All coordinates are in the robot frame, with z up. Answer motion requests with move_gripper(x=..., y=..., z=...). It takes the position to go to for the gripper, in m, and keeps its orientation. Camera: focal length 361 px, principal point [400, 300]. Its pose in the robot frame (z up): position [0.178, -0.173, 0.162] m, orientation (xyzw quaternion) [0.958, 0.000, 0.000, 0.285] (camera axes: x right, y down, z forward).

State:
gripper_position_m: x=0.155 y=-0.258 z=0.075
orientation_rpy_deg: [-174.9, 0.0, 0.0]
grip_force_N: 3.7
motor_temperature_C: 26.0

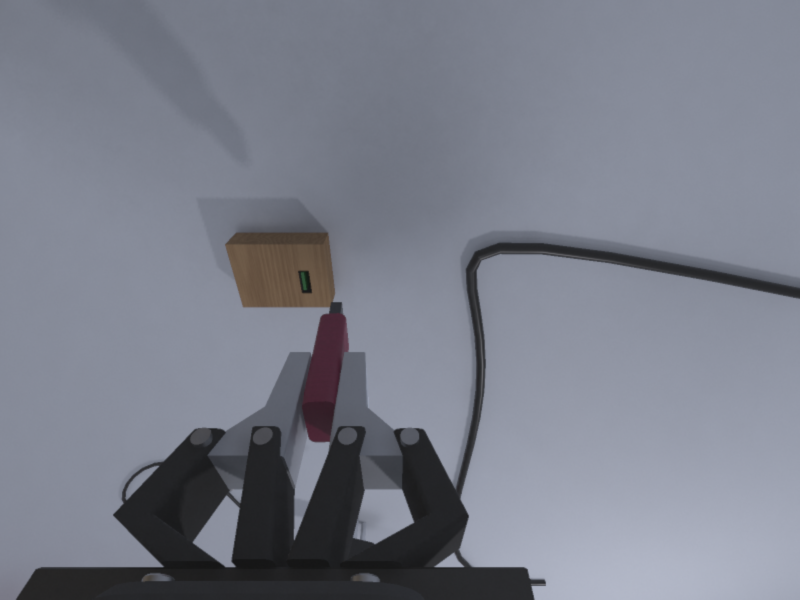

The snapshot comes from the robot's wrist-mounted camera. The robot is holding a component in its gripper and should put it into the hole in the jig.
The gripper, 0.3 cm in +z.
move_gripper(x=0.155, y=-0.258, z=0.078)
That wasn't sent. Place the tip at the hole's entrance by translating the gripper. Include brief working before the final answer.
Now at x=0.155 y=-0.258 z=0.075
Move by x=-0.020 y=-0.002 z=-0.029
x: 0.155 - 0.020 = 0.135
y: -0.258 - 0.002 = -0.260
z: 0.075 - 0.029 = 0.046
Answer: move_gripper(x=0.135, y=-0.260, z=0.046)
